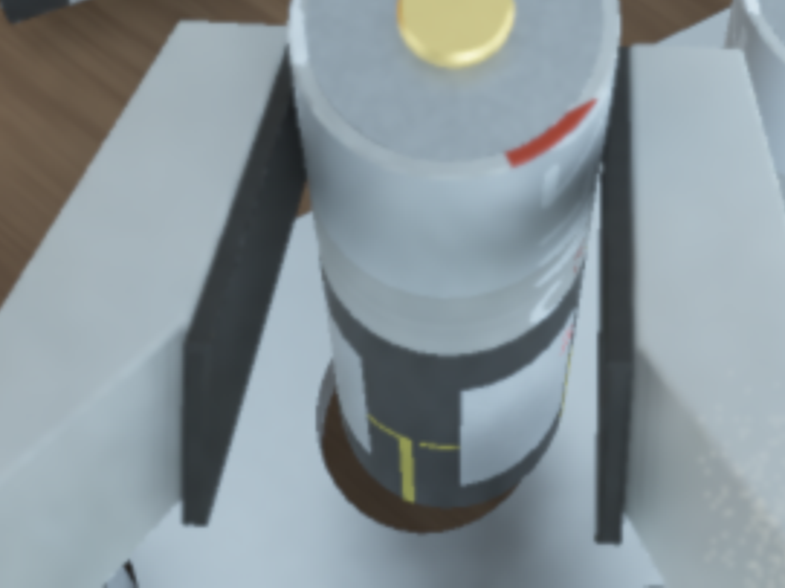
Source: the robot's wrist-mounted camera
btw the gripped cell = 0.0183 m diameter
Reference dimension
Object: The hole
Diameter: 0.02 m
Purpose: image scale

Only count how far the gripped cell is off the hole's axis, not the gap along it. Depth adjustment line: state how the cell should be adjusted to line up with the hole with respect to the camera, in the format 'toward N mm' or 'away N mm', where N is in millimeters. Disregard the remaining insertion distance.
away 2.6 mm

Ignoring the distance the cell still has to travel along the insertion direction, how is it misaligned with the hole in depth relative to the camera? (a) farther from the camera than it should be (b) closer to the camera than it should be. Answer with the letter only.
b

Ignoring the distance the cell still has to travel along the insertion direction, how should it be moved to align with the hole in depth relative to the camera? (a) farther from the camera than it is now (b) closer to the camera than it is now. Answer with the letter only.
a

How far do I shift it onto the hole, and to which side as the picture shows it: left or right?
2.0 mm to the left

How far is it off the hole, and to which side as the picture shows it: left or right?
2.0 mm to the right
